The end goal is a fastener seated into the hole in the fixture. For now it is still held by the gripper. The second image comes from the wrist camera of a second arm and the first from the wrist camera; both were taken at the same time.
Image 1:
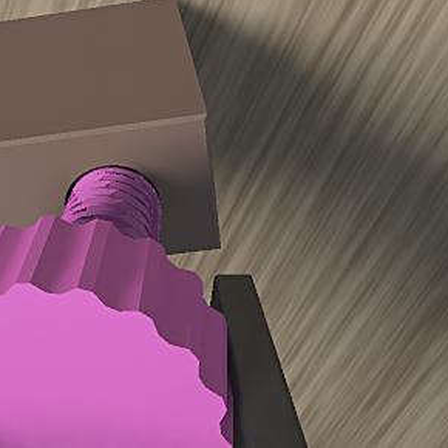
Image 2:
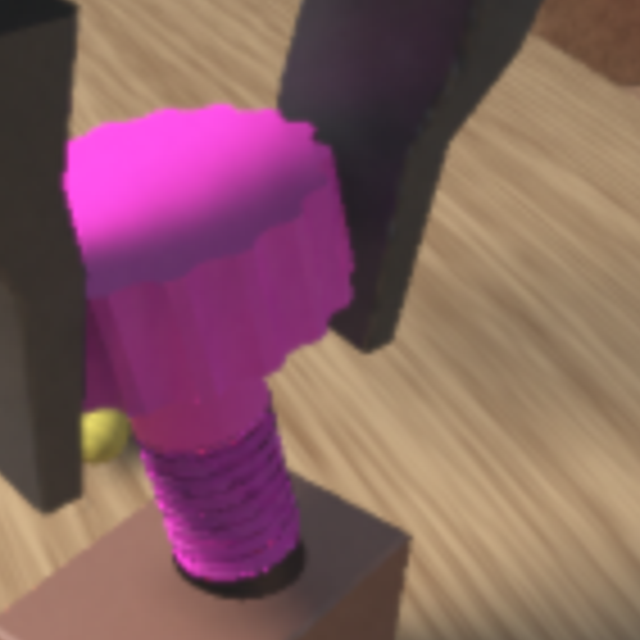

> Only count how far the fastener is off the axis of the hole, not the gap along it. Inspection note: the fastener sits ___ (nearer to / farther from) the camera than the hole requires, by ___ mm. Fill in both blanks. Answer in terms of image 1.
Nearer to, 0.8 mm
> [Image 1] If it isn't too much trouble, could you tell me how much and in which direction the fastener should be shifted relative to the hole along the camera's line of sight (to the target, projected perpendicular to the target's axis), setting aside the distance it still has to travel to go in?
0.8 mm away from the camera
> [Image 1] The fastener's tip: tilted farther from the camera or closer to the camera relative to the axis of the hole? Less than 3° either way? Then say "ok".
farther
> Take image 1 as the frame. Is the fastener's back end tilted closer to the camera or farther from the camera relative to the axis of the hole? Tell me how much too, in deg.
9° closer
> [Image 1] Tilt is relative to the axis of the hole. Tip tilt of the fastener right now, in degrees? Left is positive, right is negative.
-10°
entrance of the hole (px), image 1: (112, 203)
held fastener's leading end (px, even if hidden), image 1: (115, 207)
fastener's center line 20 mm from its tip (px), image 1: (96, 280)
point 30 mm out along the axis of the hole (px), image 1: (122, 348)
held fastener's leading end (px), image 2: (237, 536)
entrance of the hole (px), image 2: (239, 553)
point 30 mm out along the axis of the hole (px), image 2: (248, 344)
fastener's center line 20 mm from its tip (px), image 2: (199, 406)
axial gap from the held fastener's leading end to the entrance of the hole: 1.9 mm
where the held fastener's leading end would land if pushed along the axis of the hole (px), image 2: (237, 548)
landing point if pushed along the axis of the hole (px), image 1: (114, 199)
